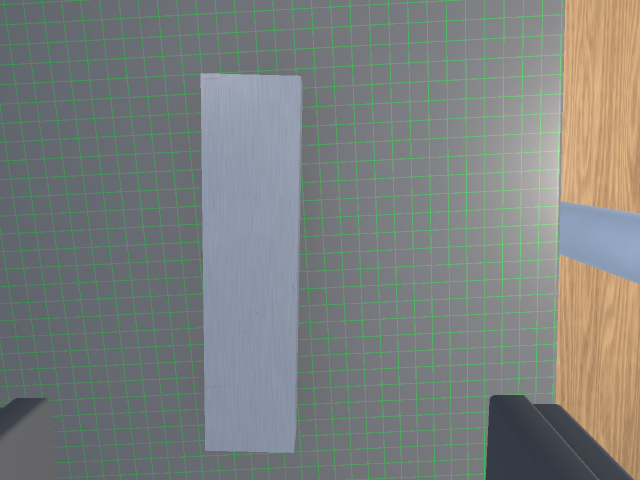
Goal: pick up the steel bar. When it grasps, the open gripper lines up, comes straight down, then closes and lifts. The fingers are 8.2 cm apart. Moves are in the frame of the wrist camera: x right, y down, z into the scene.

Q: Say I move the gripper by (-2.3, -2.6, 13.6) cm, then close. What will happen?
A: The fingers miss it, and close on air.

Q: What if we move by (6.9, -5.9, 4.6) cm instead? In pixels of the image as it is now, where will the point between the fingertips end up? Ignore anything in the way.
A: (530, 181)

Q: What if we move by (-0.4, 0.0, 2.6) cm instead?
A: (265, 410)

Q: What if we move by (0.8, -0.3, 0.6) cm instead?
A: (312, 429)

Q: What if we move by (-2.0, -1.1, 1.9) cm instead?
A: (192, 374)

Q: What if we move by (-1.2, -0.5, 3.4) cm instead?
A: (237, 383)
